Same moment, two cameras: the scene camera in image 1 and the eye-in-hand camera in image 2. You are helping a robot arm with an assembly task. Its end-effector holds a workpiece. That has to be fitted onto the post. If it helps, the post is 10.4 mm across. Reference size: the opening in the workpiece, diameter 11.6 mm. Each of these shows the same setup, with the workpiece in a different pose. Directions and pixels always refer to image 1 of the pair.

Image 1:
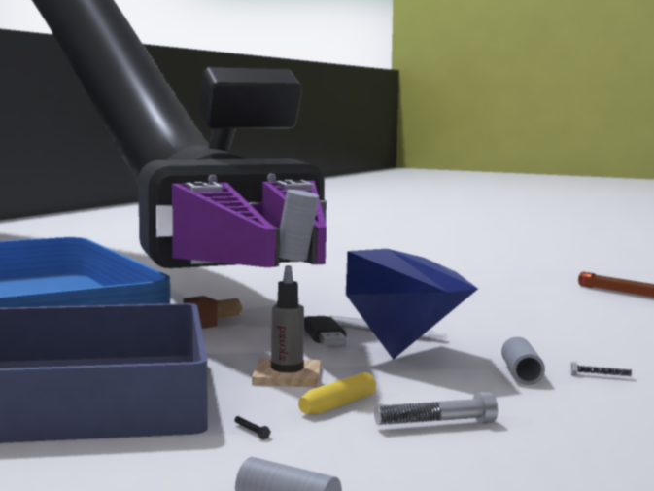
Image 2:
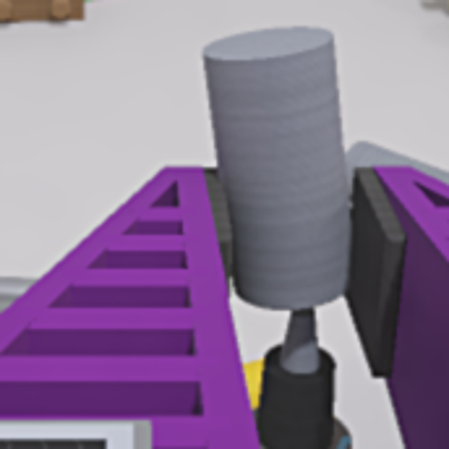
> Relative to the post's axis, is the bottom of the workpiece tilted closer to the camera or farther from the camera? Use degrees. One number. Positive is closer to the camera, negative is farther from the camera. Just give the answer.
-3
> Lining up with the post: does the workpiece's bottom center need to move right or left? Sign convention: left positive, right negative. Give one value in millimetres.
+1
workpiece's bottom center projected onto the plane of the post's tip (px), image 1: [290, 265]

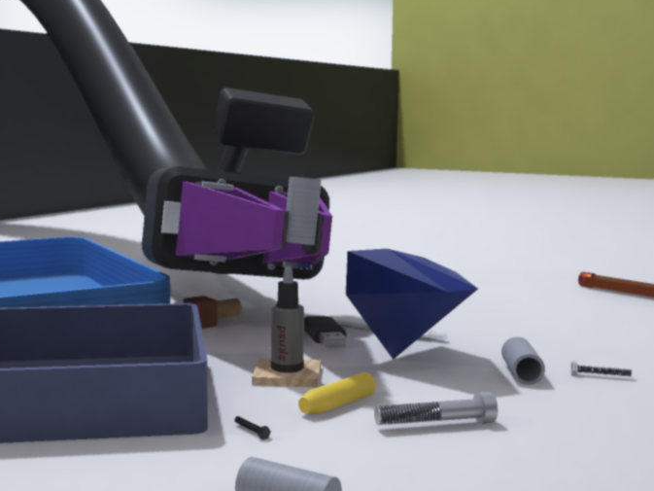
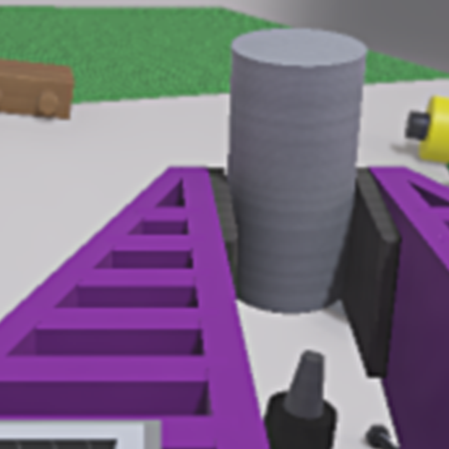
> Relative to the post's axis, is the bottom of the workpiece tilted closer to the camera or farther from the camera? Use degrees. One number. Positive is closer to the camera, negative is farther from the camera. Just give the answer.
+8
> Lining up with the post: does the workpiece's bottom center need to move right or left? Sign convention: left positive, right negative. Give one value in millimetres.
+5
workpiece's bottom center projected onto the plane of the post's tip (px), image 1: [298, 264]
